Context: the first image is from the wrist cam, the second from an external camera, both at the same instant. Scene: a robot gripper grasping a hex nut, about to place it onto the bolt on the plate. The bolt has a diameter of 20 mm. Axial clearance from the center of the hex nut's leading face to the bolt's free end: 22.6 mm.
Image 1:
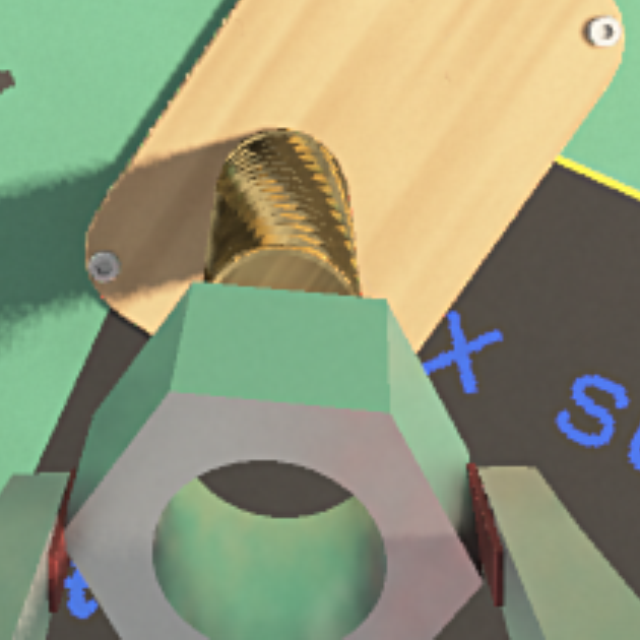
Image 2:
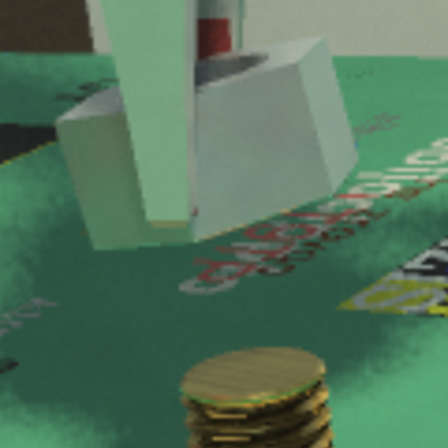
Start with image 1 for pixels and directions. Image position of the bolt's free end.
[280, 330]
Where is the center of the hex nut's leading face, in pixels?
[279, 431]
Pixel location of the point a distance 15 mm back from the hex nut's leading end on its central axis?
[270, 543]
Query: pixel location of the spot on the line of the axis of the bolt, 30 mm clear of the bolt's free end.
[279, 472]
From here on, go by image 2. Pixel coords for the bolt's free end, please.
[251, 370]
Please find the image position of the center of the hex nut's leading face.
[229, 206]
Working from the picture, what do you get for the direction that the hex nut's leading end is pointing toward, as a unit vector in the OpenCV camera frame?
[0.26, 0.92, 0.30]
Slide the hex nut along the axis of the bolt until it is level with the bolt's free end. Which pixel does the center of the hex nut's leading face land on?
[252, 370]
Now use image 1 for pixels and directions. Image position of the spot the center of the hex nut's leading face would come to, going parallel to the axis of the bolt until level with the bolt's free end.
[280, 329]
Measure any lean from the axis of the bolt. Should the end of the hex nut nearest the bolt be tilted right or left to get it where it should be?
left
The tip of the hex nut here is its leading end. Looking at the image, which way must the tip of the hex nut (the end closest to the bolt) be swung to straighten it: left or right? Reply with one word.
left
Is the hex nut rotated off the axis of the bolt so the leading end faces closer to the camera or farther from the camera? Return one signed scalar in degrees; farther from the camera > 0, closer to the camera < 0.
-9
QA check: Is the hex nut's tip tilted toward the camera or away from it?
The tip is tilted 9° toward the camera.
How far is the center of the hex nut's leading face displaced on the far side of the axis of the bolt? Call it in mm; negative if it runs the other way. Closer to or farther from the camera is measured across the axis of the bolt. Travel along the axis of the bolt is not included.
0.0
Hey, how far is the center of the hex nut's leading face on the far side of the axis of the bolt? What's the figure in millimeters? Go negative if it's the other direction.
0.0
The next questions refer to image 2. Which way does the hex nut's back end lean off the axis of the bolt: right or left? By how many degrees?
left, 8°
